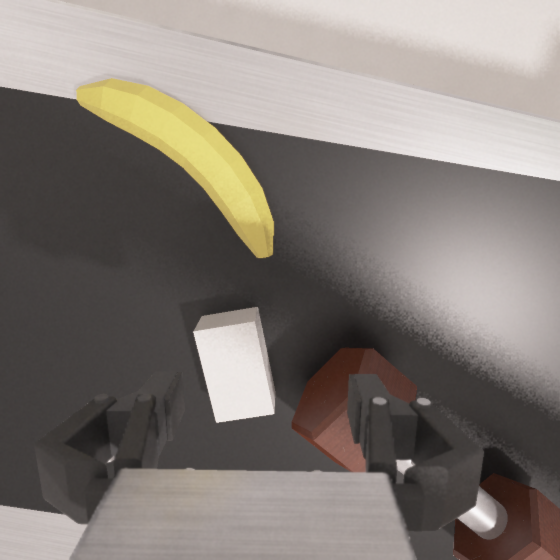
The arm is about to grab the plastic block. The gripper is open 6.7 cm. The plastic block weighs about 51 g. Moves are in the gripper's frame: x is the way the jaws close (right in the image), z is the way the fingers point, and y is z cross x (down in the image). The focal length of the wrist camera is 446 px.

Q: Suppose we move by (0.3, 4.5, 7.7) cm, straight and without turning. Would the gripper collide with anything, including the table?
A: Yes.

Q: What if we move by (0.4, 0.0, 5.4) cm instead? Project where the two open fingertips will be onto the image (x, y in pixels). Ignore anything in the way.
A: (215, 339) and (343, 340)

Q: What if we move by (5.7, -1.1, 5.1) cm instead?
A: (316, 322) and (448, 323)

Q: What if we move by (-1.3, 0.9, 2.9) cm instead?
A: (171, 376) and (311, 378)

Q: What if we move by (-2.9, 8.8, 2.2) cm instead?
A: (147, 522) and (278, 525)
